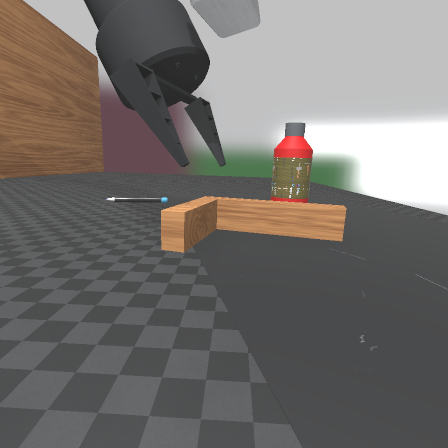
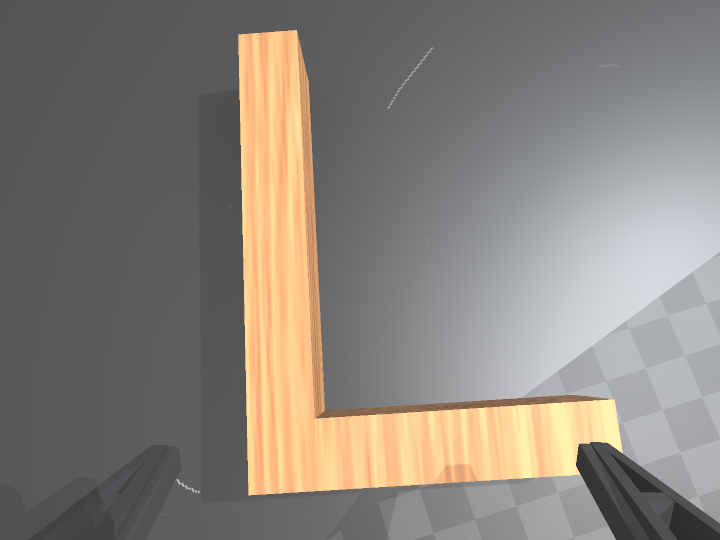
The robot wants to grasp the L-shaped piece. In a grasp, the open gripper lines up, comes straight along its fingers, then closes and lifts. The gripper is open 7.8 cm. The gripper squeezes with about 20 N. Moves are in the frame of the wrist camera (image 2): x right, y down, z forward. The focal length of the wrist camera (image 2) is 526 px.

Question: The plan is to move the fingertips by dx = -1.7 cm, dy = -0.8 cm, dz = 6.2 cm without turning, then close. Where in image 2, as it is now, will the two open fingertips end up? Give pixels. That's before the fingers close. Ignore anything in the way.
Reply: (194, 362) and (441, 359)

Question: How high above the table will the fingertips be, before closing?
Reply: 0.1 cm

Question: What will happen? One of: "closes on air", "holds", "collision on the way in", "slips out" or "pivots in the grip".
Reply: collision on the way in
